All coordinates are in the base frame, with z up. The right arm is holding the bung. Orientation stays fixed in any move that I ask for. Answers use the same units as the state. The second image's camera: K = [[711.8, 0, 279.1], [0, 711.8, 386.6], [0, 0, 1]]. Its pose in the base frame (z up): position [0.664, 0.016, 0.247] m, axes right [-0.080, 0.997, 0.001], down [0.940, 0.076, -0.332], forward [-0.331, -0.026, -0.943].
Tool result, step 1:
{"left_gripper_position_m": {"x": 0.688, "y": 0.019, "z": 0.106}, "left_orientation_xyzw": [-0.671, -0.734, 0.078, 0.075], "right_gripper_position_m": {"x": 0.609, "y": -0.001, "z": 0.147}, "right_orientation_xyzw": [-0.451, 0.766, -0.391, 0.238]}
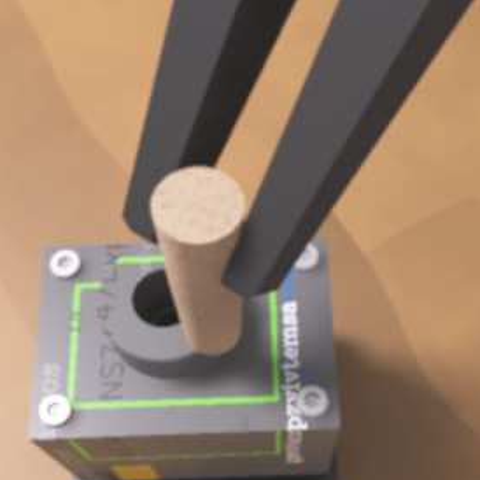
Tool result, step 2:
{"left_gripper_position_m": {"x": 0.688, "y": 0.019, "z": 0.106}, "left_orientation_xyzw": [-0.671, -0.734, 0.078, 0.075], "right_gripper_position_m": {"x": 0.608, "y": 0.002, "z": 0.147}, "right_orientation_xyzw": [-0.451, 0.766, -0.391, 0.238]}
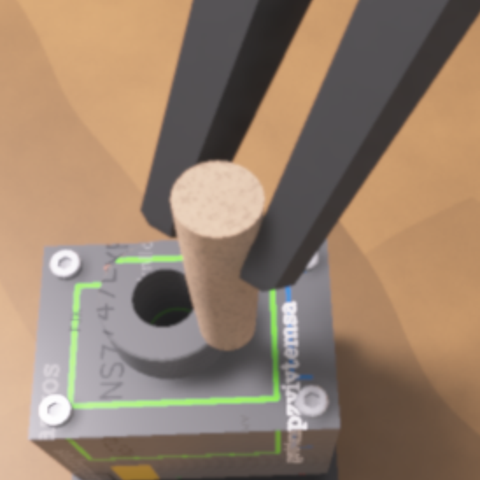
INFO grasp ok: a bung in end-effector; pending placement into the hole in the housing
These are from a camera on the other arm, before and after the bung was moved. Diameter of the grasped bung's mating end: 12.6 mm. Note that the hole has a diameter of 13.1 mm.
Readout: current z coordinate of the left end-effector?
0.106 m

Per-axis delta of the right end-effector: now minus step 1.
{"x": -0.001, "y": 0.003, "z": 0.000}
